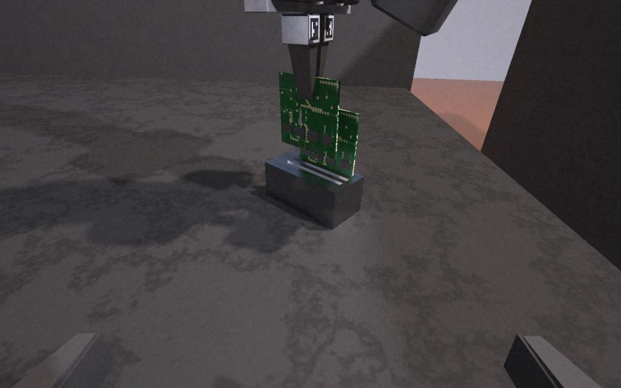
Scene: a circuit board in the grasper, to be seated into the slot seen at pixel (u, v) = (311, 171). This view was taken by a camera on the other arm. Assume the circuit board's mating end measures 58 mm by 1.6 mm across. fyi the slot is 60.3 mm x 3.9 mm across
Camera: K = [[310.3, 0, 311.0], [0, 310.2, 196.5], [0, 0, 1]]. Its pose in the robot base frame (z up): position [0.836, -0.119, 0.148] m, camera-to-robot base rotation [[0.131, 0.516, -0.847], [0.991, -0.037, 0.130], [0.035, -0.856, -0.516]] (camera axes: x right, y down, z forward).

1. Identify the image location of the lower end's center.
(307, 150)

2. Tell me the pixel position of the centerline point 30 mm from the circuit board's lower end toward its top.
(307, 113)

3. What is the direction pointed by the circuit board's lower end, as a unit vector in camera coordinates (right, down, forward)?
[0.00, 0.86, 0.50]

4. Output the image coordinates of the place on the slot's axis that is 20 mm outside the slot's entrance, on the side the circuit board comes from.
(312, 149)

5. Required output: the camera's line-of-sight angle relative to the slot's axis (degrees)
64°

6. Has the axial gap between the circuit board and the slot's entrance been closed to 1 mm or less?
No

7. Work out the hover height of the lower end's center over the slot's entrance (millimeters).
17.6 mm

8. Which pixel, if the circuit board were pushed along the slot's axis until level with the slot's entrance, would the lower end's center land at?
(306, 169)

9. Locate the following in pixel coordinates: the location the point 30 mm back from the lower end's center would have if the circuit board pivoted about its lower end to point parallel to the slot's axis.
(308, 113)

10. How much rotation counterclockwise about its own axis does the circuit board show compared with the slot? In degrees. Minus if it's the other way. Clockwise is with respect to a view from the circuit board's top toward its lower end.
0

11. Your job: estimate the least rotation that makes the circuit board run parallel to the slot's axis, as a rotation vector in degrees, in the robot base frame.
[-2, 1, 0]

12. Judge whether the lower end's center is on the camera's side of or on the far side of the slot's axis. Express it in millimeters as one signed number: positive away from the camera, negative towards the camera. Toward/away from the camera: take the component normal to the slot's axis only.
3.5

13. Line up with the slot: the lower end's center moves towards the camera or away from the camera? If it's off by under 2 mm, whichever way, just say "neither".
Towards

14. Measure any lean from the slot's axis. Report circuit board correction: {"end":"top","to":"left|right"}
{"end":"top","to":"right"}

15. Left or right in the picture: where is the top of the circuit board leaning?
Left

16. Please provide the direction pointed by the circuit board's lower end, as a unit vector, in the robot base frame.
[0.02, 0.03, -1.00]

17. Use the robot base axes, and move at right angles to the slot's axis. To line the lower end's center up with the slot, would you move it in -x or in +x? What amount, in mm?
+x, 4.1 mm

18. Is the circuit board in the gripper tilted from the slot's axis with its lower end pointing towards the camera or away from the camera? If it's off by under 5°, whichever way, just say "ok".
ok

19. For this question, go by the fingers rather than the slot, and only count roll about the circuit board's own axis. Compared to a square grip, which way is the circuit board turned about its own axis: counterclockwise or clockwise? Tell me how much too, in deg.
Clockwise, 16°

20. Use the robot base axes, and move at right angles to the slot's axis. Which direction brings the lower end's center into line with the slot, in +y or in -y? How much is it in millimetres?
+y, 3.6 mm

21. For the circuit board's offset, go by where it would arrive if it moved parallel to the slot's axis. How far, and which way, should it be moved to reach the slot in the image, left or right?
4.2 mm right
